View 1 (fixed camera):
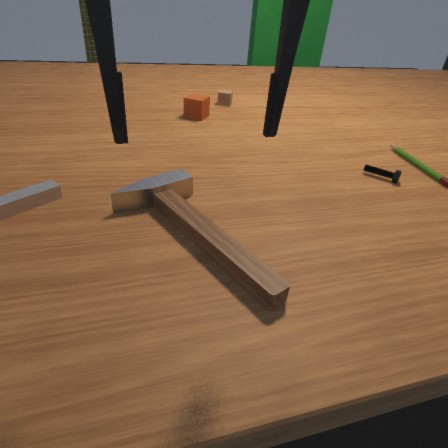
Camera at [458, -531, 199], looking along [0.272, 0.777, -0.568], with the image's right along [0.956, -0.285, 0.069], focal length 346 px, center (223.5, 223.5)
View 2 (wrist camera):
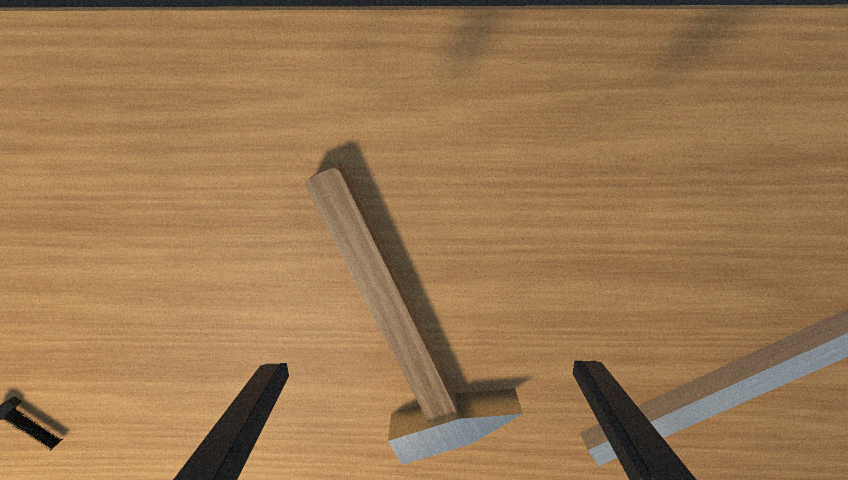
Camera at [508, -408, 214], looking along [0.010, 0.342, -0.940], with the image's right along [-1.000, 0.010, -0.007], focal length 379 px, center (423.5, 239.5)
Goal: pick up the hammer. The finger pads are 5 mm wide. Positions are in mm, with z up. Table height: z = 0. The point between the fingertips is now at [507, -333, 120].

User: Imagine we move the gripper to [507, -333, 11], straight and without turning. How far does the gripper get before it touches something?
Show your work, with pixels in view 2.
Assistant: Path of the gripper's tip: [430, 367] to [428, 241]
Height above the table: 120 mm to 11 mm
After 103 mm, a finger hits the hammer at [350, 242].
Answer: About 103 mm

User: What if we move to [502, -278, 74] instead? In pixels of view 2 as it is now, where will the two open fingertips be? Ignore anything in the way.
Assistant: [350, 400] and [533, 399]
